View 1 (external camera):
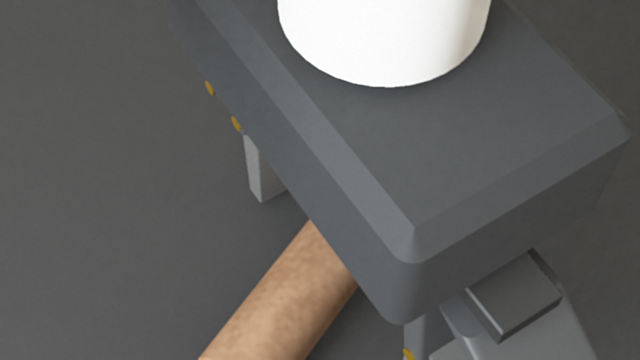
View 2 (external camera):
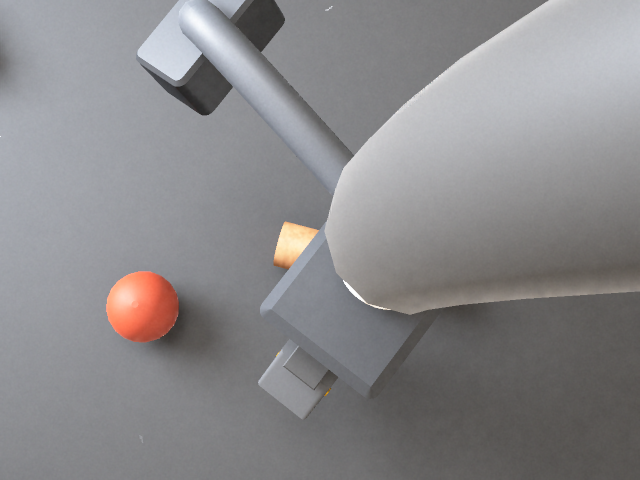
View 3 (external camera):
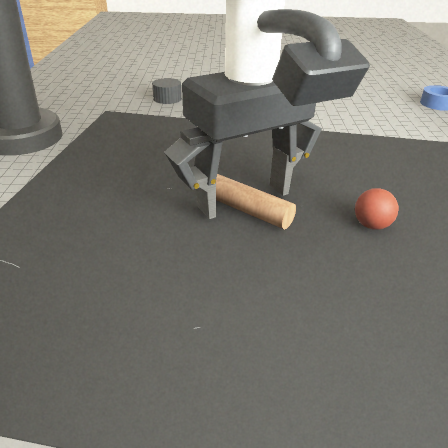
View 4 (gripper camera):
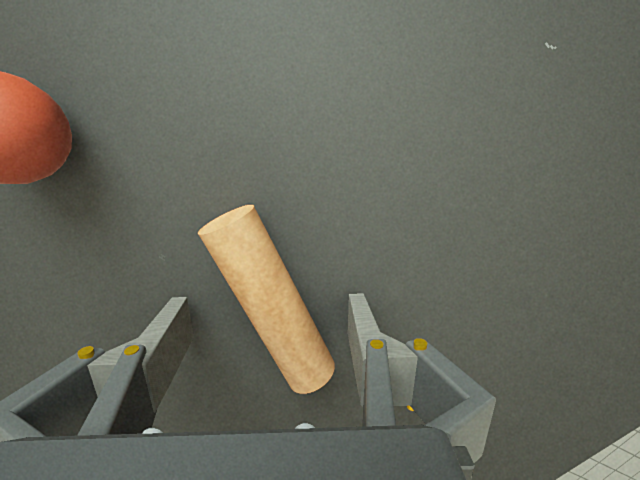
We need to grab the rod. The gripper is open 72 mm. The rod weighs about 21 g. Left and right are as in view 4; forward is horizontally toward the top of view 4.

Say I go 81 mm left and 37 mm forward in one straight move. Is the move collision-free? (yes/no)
no
